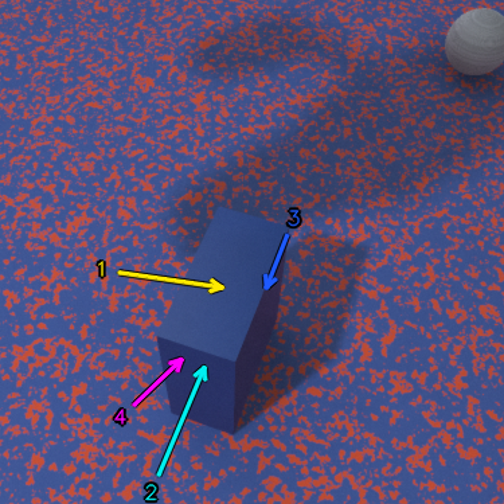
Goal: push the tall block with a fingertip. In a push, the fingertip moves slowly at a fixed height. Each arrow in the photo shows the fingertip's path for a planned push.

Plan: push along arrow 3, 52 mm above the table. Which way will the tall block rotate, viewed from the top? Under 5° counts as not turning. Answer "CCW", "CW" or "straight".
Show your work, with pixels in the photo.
The push goes from (287, 235) to (266, 287).
In the photo, it goes mostly down.
The center of mass is at (226, 326). Projected to the push's height, it's at (226, 313).
The push's line passes right of the center of mass.
Pushing down, right of the center of mass, turns it clockwise.
Answer: CW
